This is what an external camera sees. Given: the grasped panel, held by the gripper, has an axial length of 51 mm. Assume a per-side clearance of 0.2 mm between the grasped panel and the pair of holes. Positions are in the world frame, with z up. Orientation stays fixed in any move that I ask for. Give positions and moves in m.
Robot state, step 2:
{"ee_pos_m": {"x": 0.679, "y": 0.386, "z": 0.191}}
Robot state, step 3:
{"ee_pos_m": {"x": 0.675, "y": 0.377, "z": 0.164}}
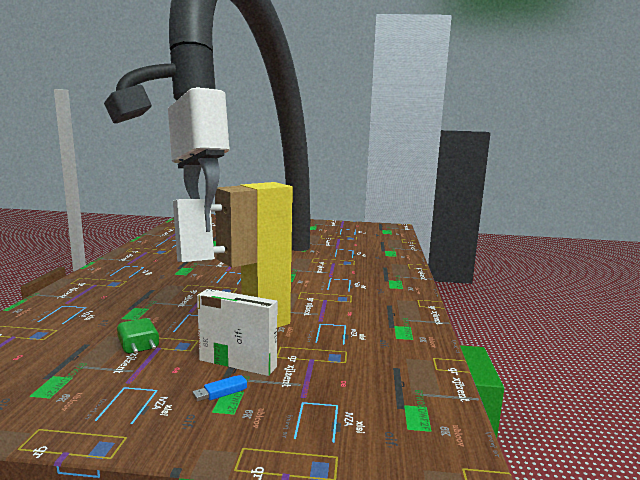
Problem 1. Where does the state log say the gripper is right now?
{"x": 0.675, "y": 0.377, "z": 0.164}
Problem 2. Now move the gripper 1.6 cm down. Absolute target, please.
{"x": 0.675, "y": 0.377, "z": 0.148}
